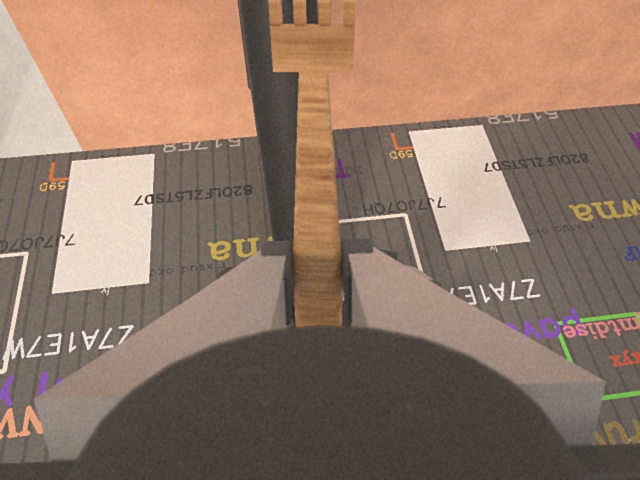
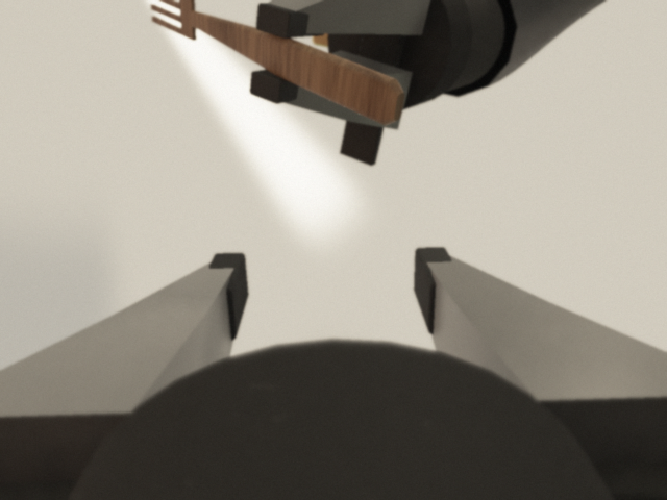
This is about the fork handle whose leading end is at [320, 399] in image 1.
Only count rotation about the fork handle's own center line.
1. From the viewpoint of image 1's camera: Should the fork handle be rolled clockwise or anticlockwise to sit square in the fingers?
Anticlockwise
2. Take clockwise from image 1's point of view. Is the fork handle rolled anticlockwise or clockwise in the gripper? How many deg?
6 deg clockwise
